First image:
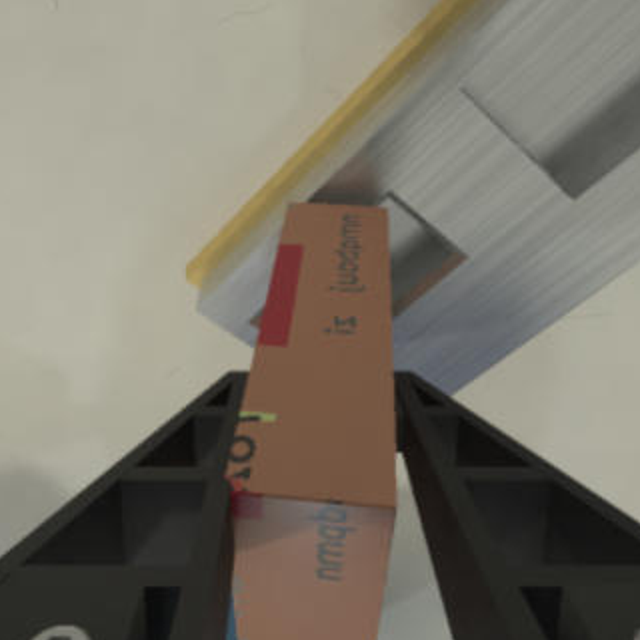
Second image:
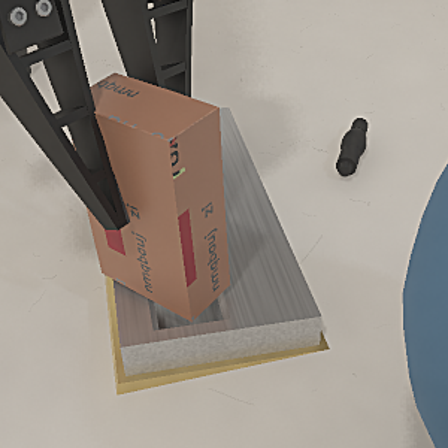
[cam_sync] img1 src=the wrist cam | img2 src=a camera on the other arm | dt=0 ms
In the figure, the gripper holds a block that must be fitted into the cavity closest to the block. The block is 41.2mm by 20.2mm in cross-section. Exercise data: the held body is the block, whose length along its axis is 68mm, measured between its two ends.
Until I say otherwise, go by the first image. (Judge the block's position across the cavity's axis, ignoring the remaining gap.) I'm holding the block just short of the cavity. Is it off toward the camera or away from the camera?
It's off toward the camera.
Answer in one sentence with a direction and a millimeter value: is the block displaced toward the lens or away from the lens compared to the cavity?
It is displaced 4.2 mm toward the lens.
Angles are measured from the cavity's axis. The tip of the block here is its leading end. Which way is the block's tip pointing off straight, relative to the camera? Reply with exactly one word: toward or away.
toward
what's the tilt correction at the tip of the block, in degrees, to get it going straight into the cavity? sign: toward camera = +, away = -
-2°
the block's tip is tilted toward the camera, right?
yes
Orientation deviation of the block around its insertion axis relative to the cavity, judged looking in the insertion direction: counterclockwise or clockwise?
counterclockwise
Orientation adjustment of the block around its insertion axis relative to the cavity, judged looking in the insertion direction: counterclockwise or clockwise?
clockwise
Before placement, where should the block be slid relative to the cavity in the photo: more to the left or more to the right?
It should be slid more to the right.
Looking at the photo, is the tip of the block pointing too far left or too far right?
It's pointing too far right.
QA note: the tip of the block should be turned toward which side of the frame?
Left
